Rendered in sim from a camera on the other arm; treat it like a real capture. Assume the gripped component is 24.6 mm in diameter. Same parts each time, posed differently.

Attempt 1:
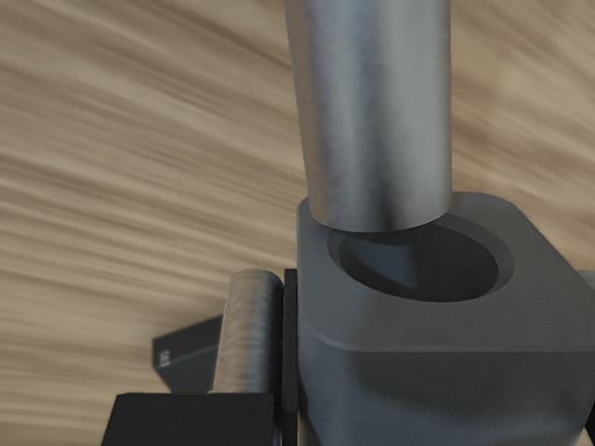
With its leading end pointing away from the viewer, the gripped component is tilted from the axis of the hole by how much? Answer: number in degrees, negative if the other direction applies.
-3
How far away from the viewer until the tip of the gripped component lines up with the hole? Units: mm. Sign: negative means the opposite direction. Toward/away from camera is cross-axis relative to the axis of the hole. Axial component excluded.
-6
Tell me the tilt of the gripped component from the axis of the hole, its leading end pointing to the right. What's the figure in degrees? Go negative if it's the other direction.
9
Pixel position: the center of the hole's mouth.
(417,246)
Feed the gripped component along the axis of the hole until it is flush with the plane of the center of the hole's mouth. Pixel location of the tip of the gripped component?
(378,226)

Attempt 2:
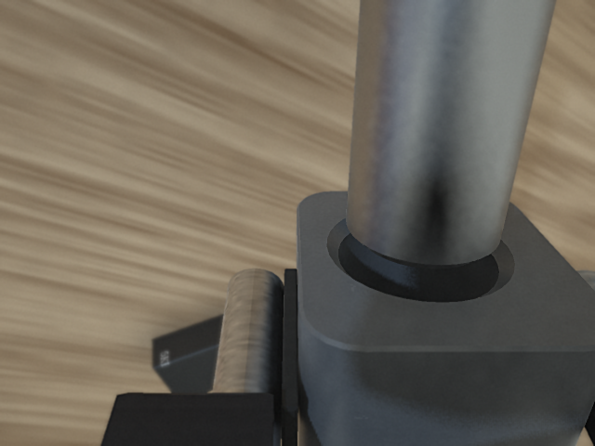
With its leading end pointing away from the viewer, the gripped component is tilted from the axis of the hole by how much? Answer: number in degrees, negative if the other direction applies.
0
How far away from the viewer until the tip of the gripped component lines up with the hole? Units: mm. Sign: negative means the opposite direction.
0
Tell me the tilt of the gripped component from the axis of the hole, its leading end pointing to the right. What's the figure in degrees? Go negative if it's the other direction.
0
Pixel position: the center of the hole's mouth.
(417,246)
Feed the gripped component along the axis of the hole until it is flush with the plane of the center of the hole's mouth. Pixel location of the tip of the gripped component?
(417,246)

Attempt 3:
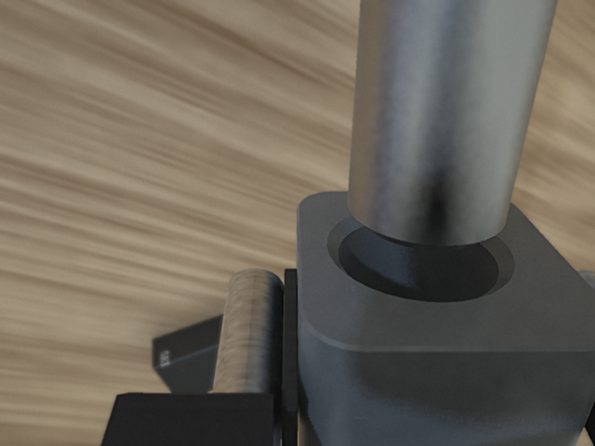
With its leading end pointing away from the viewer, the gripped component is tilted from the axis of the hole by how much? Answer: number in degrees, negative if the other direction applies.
0
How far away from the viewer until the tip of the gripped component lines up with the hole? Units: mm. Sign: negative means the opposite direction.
0
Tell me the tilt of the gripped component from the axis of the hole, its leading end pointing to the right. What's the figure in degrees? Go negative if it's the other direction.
0
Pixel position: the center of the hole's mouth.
(417,246)
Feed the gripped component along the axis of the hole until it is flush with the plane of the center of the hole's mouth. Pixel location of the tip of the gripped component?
(418,248)

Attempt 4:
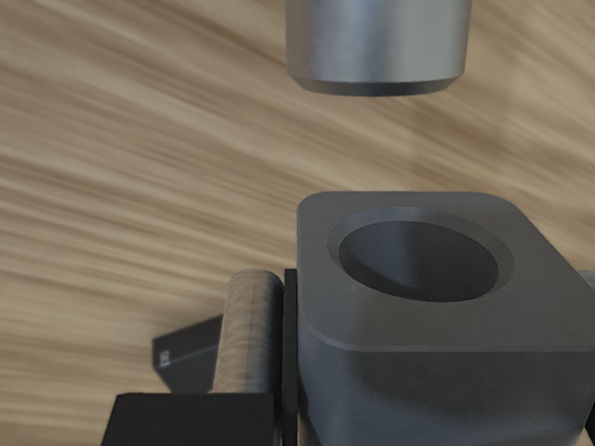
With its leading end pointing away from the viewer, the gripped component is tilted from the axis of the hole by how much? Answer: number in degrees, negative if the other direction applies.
-4
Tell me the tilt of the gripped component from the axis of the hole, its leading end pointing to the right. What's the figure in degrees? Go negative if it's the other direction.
3
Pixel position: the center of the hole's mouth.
(417,246)
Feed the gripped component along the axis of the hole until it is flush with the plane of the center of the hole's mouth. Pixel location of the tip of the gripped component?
(359,245)

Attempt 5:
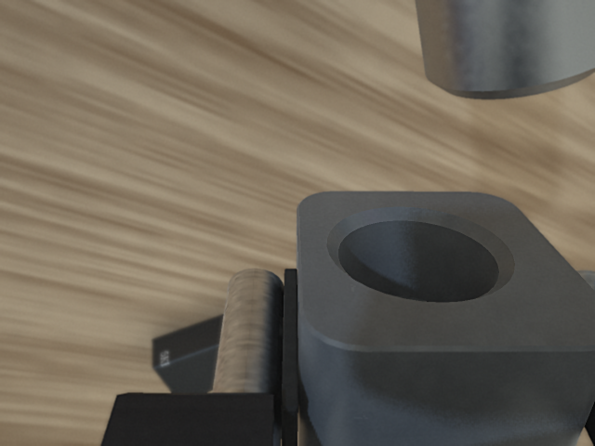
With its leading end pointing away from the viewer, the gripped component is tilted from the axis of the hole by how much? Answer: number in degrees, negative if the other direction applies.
9
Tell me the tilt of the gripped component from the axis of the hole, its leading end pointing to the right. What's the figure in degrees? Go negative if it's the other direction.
14
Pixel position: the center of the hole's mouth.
(417,246)
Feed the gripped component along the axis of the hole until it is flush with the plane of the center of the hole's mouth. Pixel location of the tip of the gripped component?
(478,248)

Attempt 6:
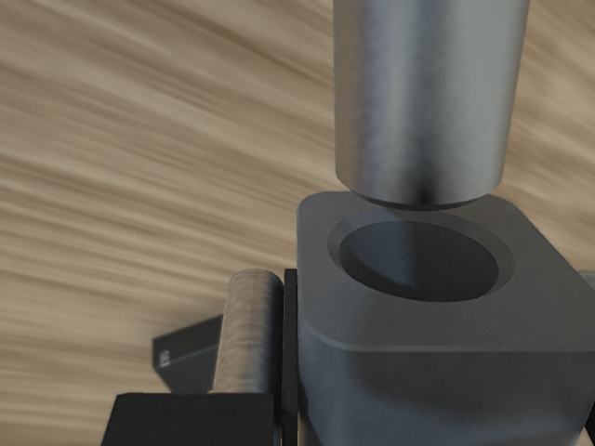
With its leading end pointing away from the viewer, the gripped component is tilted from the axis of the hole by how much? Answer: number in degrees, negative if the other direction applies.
1
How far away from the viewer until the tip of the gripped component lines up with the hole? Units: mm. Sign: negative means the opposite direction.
2
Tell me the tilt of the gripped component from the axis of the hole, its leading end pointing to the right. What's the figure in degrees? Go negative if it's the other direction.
3
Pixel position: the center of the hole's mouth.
(417,246)
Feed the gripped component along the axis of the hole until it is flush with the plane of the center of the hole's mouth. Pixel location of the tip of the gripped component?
(405,250)

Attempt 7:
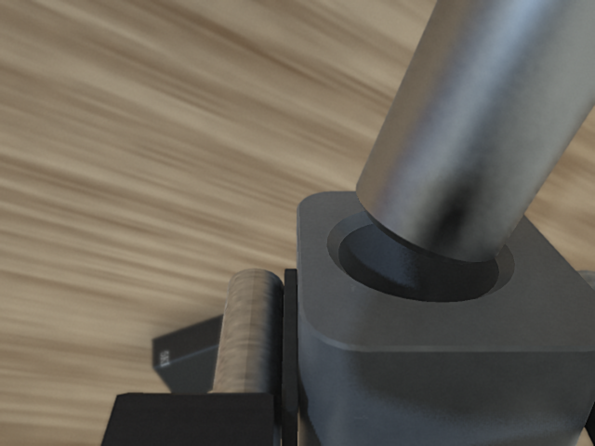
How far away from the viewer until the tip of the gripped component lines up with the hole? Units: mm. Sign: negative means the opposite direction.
0
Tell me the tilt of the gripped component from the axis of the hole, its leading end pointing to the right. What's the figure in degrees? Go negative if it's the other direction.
-18
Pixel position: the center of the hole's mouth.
(417,246)
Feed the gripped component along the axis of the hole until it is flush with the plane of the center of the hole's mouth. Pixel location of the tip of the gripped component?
(417,248)

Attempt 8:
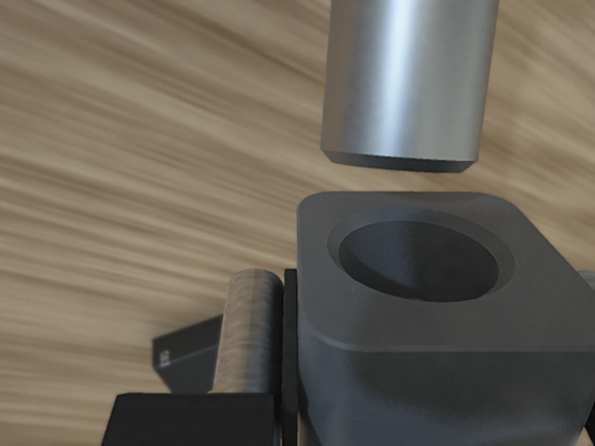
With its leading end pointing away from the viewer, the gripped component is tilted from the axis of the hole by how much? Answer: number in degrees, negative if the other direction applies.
-18
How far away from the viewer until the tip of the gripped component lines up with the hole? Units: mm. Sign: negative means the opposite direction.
-1
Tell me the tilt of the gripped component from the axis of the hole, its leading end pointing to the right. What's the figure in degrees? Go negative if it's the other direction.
1
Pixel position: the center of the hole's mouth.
(417,246)
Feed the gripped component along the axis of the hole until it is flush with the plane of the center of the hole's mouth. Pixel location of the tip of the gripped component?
(387,238)
